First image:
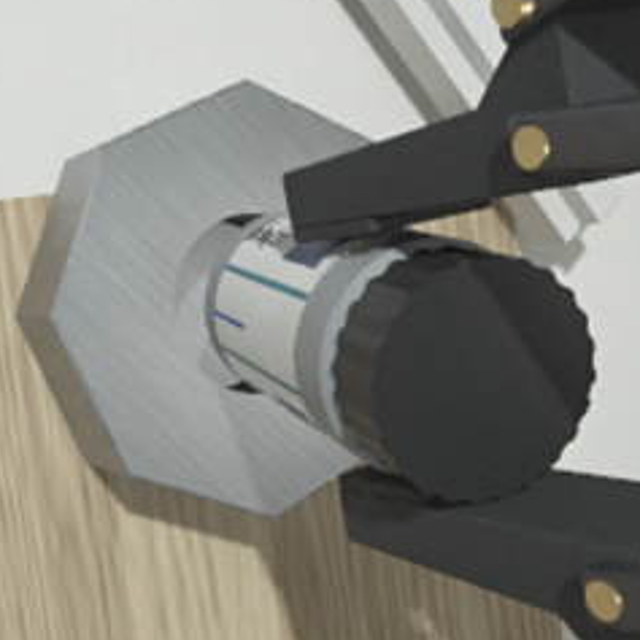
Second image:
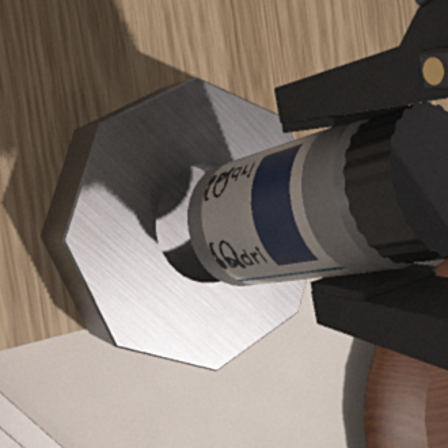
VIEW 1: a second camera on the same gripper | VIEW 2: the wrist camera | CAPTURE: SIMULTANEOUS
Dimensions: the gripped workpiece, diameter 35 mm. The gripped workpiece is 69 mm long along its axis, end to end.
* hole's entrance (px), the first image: (255, 303)
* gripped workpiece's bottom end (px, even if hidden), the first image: (288, 300)
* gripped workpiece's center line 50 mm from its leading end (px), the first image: (415, 352)
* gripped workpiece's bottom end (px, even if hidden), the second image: (233, 225)
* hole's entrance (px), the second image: (211, 222)
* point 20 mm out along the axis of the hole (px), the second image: (245, 225)
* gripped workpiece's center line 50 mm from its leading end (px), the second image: (369, 194)
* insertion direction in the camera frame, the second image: [-0.46, 0.01, 0.89]
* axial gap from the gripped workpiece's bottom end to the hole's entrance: 12.9 mm
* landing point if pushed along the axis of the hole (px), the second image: (211, 223)
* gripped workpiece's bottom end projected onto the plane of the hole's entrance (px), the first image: (255, 301)
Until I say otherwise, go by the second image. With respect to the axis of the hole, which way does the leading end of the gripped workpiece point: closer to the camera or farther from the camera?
closer
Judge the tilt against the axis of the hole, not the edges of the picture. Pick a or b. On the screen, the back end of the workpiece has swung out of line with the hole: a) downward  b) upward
b
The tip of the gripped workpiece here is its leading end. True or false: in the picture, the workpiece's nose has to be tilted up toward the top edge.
True
